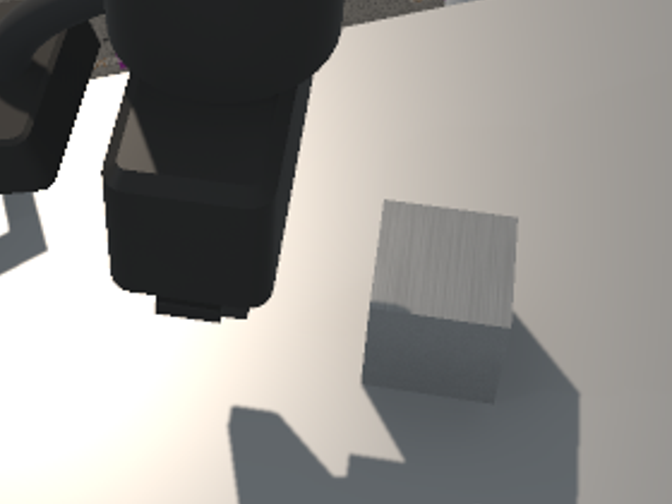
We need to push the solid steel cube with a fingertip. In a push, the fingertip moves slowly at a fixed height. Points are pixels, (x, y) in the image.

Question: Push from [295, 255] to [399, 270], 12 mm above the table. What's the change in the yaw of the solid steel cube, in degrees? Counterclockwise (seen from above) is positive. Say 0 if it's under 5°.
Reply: -20
